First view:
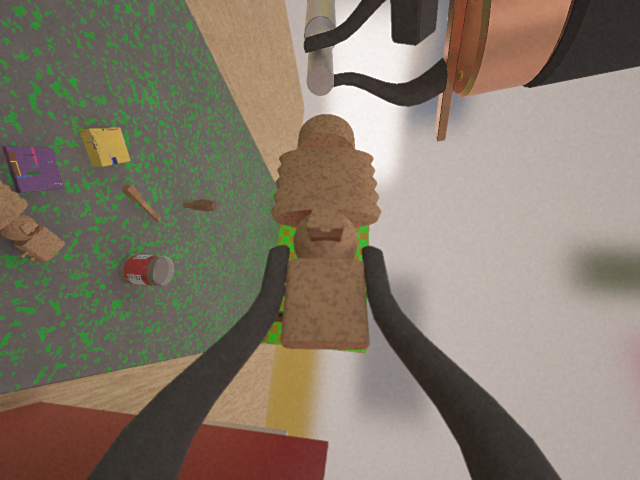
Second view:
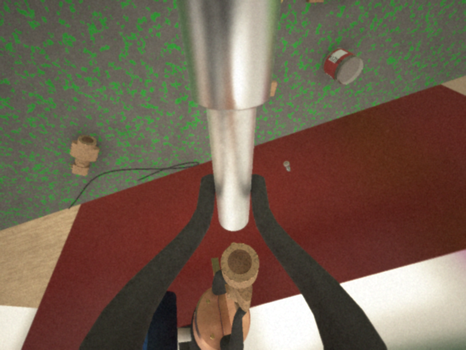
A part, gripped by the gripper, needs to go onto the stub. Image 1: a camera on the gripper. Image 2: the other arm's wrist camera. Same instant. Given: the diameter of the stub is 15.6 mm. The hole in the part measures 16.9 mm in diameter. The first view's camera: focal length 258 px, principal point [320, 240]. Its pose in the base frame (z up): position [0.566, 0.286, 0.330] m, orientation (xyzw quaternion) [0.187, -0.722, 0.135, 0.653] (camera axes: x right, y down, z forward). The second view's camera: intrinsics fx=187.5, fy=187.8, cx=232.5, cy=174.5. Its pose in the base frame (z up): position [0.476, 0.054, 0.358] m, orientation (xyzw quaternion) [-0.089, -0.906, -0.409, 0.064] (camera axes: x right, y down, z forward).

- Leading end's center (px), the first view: [326, 140]
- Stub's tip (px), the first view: [320, 82]
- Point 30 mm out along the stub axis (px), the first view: [320, 111]
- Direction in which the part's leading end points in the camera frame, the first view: [0.02, -0.84, 0.54]
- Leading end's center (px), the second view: [239, 261]
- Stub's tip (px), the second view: [233, 217]
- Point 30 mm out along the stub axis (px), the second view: [234, 245]
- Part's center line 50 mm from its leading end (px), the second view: [239, 284]
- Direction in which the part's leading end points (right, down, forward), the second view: [-0.02, -0.73, -0.69]
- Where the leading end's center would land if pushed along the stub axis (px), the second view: [240, 221]
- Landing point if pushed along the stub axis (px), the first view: [325, 87]

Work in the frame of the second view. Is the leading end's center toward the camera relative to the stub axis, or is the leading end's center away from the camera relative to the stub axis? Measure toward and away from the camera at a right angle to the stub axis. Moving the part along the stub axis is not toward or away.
Toward

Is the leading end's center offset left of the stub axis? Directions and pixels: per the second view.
No

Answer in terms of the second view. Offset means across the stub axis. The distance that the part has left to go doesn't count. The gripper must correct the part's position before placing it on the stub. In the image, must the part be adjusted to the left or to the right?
To the left

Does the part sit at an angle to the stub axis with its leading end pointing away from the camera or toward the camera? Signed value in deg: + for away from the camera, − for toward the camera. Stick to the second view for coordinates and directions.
-1

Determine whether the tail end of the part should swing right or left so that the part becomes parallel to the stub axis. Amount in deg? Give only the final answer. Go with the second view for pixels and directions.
0°
